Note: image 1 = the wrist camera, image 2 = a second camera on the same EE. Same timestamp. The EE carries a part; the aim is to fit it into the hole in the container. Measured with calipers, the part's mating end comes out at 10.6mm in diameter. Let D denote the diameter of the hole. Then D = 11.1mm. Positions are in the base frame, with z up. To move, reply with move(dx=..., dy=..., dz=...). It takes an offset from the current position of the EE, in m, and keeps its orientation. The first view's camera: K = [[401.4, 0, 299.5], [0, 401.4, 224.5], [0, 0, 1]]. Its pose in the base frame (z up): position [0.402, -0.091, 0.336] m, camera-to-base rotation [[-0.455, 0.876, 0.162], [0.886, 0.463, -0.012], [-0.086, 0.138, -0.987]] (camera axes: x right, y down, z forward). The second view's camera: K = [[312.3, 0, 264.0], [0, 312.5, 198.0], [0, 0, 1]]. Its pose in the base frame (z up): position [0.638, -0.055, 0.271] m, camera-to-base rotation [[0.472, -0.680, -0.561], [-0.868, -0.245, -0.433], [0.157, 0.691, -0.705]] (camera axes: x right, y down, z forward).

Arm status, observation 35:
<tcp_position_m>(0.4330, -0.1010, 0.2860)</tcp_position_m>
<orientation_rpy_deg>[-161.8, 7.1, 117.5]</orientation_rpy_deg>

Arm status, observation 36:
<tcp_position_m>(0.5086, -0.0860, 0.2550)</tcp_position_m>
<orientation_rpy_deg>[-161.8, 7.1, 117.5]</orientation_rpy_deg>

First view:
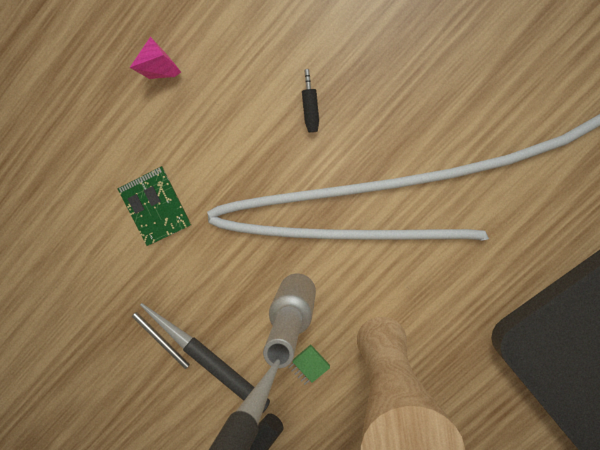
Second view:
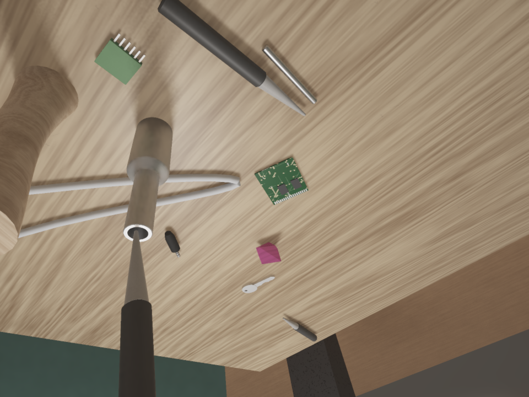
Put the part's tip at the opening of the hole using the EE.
move(dx=-0.0029, dy=-0.0014, dz=-0.0014)
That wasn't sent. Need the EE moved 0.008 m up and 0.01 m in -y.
move(dx=0.0000, dy=-0.0100, dz=0.0080)
